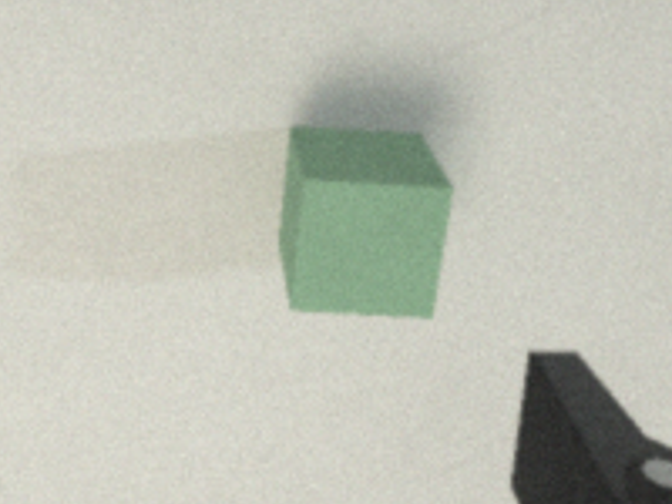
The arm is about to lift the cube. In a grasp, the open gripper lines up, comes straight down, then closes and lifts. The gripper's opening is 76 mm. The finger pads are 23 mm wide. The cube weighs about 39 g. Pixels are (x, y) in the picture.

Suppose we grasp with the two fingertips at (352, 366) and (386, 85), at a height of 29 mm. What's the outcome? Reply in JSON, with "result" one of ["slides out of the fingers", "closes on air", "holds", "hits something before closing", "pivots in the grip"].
{"result": "holds"}
